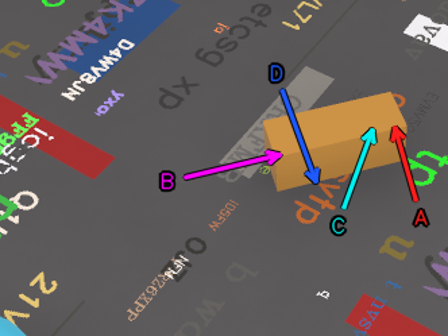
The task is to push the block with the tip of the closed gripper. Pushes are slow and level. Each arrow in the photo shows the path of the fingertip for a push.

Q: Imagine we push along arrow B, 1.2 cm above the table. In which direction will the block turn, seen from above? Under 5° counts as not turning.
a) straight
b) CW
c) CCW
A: a
